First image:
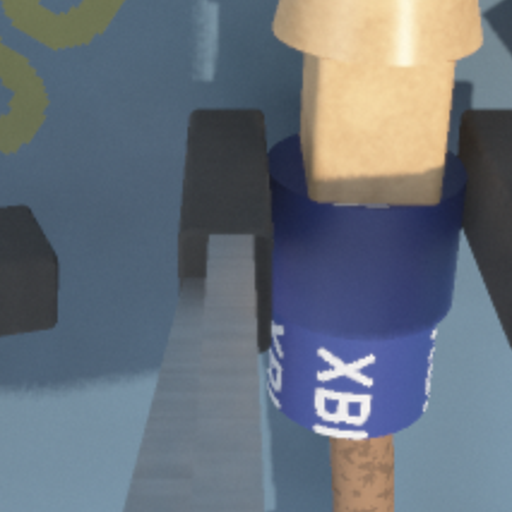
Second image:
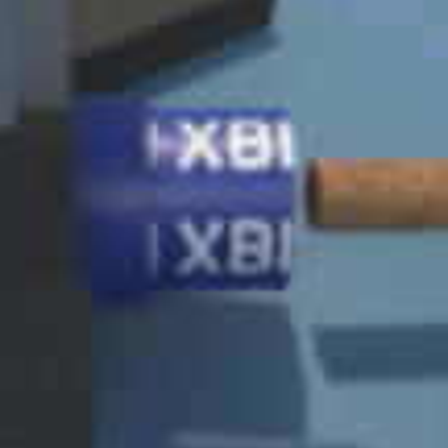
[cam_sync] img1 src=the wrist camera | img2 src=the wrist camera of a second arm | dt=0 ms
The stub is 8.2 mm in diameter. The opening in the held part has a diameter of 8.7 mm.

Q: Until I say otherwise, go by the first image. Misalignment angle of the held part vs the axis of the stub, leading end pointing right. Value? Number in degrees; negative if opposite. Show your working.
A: Leading end at (347, 389)
30 mm back along its center line: (365, 173)
If it were straight, that would be at (339, 183)
The difference has a component of 26.1 px right
At about 8.83 px/mm, that's 26.1 / 8.83 = 3.0 mm
Its back end leans asin(3.0 / 30) = 6° that way, so its leading end points left
Answer: -6

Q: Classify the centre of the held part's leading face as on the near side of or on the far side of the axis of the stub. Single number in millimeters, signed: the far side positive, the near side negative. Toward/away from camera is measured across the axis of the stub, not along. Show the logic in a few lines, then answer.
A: The first image: leading end at (347, 389), stub at (360, 406)
The second image: leading end at (285, 200), stub at (312, 195)
Let g be the gap along the axis, d the offset away from the first image's camera, and s the offset to the right in the first image
s ≈ -1.6 mm
In the first image it looks 2.0 mm out along the axis: 0.75 g + 0.66 d = 2.0
In the second image it looks 0.4 mm across the axis (down is positive): 0.7 d - 0.71 s = 0.4
Solving: g = 3.6 mm, d = -1.1 mm
Answer: -1.1

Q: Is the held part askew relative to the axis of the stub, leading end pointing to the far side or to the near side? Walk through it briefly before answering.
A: Leading end at (347, 389)
30 mm back along its center line: (365, 173)
If it were straight, that would be at (339, 183)
The difference has a component of 11.2 px to the far side
At about 4.37 px/mm, that's 11.2 / 4.37 = 2.6 mm
Its back end leans asin(2.6 / 30) = 5° that way, so its leading end points to the near side
Answer: Near side

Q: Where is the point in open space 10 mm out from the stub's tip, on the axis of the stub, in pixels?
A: (358, 343)

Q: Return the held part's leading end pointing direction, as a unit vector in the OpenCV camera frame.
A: [-0.03, 0.92, 0.39]

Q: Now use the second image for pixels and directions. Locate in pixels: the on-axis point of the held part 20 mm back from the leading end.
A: (102, 200)

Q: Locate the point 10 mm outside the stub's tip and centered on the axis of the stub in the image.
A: (224, 197)

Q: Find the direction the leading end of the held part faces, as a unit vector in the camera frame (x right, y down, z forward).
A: [1.00, -0.01, 0.05]

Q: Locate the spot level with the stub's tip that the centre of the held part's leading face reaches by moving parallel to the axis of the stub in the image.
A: (316, 199)

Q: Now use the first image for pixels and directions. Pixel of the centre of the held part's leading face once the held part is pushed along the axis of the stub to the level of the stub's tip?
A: (348, 411)
